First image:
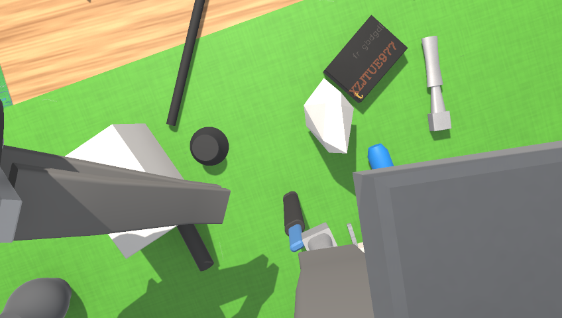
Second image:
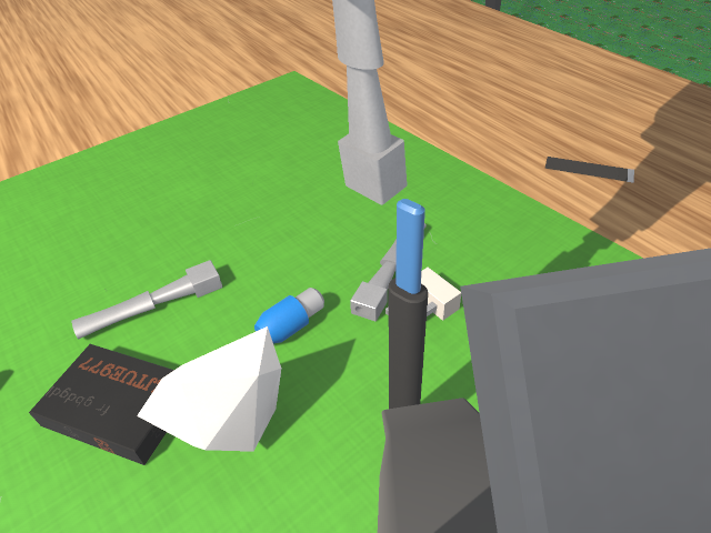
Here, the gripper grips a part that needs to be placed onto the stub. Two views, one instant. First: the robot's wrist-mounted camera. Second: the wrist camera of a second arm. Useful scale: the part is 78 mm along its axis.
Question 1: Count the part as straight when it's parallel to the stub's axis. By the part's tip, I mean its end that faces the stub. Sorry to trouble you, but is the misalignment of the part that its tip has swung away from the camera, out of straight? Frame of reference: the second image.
Yes
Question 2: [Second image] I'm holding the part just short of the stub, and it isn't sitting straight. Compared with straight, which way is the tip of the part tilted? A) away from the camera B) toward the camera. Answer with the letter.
A
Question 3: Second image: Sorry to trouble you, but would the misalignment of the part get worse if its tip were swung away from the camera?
Yes
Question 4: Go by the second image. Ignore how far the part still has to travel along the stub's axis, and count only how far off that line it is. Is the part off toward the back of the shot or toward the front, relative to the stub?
Toward the back
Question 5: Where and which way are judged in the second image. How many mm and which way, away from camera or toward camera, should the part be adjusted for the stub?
7.4 mm toward the camera.
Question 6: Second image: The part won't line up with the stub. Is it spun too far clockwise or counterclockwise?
It's spun 5° too far clockwise.
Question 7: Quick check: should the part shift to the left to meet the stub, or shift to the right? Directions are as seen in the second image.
It should shift to the right.
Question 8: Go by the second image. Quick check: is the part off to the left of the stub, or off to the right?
It's off to the left.
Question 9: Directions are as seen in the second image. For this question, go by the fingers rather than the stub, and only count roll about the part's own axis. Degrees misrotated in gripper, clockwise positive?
-16°
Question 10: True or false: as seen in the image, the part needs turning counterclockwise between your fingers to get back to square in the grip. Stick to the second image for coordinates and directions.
False
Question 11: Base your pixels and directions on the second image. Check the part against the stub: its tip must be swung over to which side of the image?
Left
